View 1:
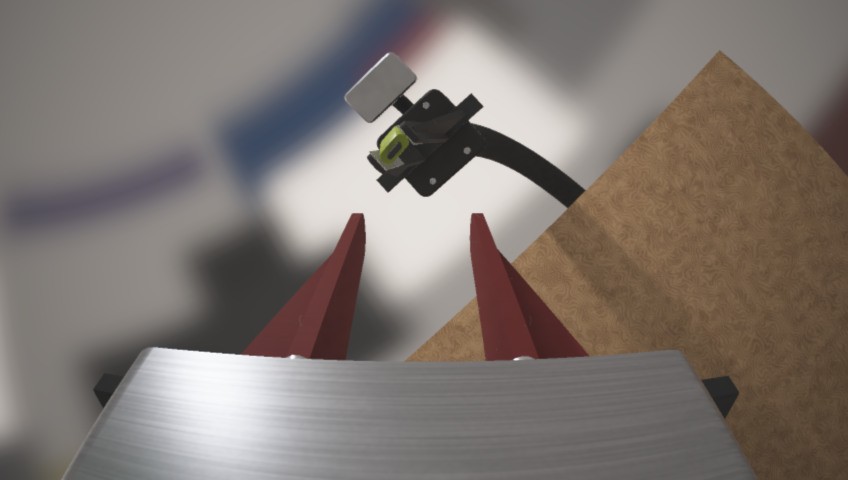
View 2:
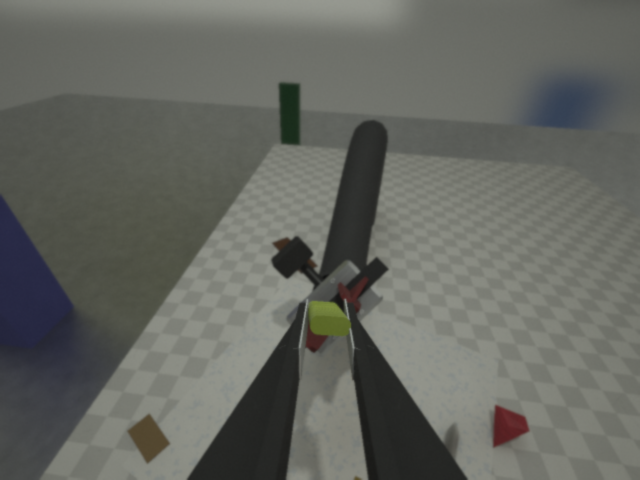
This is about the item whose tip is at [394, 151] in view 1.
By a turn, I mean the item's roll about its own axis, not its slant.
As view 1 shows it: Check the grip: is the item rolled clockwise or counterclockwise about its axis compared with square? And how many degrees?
5° counterclockwise
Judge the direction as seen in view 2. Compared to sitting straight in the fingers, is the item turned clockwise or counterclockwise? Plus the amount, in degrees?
5° clockwise
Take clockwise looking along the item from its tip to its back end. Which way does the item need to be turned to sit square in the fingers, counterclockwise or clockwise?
Clockwise
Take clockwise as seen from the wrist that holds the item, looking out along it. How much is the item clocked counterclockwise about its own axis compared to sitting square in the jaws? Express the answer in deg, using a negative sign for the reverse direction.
-5
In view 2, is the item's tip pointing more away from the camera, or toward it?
Away
